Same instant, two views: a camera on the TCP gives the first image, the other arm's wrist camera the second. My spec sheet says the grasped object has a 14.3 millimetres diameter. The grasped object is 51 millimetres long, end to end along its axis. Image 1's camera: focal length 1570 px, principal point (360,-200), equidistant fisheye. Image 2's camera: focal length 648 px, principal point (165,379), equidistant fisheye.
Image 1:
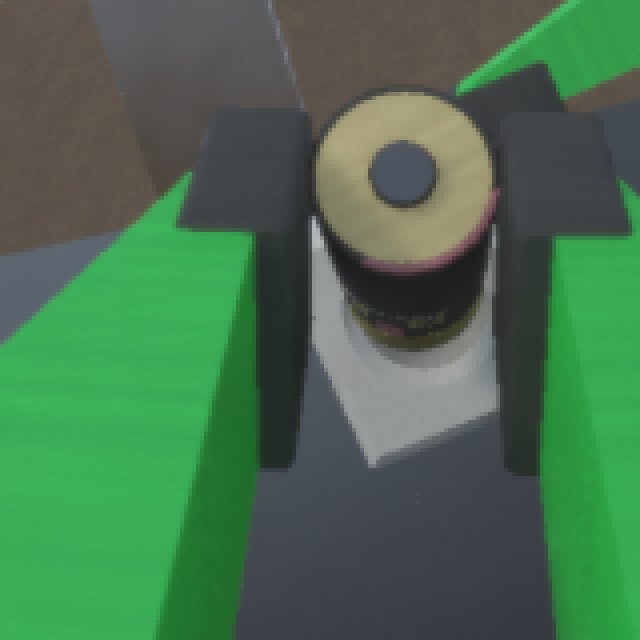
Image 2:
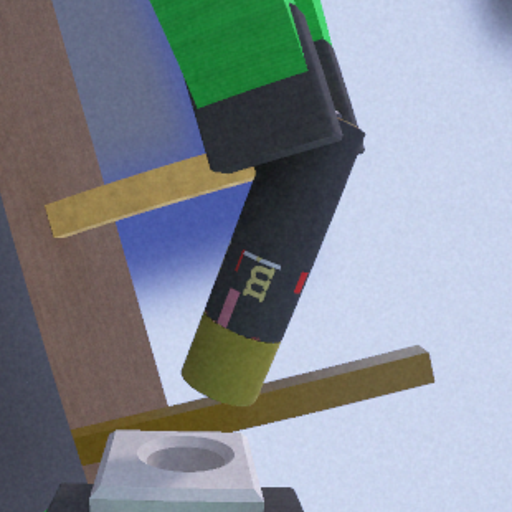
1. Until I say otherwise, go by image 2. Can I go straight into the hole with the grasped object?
Not yet. Swing the grasped object's tail end 19° left and 7° farther from the camera, pivoting on its tip. Shift the grasped object 5.4 mm left and 1.2 mm farther from the camera. Then slide it straight in.
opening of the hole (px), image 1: (423,310)
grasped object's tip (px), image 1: (414,284)
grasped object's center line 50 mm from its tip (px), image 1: (403,176)
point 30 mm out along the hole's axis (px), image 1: (422,373)
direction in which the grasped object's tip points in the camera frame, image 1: [0.05, 0.45, 0.89]
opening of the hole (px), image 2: (185,452)
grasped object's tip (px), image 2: (218,386)
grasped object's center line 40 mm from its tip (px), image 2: (303,172)
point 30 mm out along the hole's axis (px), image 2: (189,290)
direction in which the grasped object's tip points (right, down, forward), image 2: [-0.32, 0.87, 0.38]
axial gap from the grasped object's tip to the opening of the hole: 13.2 mm
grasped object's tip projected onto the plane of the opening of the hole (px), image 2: (215,455)
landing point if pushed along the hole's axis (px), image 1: (415,262)
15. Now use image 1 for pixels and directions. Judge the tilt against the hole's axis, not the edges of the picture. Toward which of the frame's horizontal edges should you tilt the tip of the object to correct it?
Toward the top edge
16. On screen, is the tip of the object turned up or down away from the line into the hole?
down
